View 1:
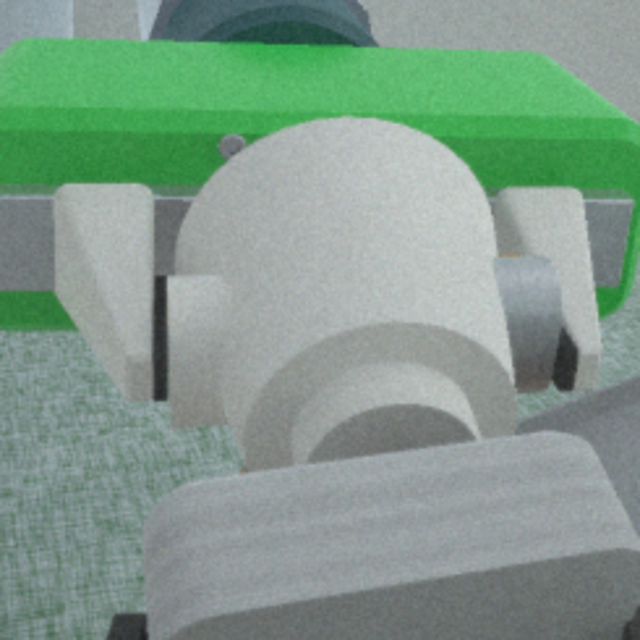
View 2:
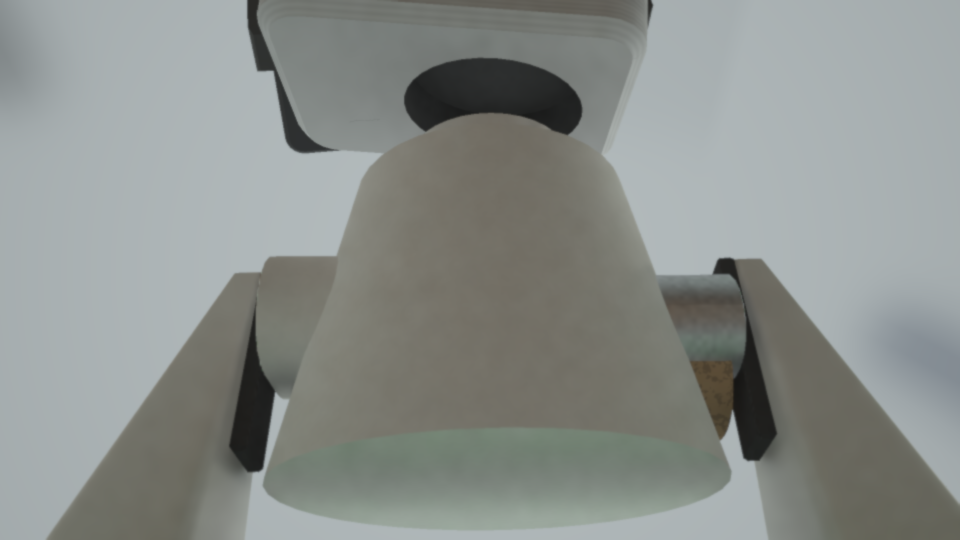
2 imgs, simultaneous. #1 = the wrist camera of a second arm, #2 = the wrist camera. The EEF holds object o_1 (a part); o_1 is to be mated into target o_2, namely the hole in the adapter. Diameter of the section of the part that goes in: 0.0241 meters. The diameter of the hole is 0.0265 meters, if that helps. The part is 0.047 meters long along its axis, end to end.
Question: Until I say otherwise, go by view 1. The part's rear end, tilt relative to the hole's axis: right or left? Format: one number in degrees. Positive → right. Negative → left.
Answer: 2

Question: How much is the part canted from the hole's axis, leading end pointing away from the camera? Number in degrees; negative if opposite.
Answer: -9

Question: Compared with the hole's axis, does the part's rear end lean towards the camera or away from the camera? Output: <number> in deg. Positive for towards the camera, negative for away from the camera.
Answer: -9
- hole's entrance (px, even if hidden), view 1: (413, 536)
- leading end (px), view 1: (392, 474)
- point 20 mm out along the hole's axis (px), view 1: (370, 404)
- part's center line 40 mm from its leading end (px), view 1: (343, 285)
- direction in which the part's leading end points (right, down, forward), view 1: [0.13, 0.46, -0.88]
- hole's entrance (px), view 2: (492, 110)
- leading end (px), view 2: (488, 163)
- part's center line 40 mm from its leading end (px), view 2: (495, 436)
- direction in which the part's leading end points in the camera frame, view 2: [-0.01, -0.89, 0.46]
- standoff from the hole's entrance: 9.0 mm
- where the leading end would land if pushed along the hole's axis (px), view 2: (492, 109)
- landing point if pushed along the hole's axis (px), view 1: (412, 537)
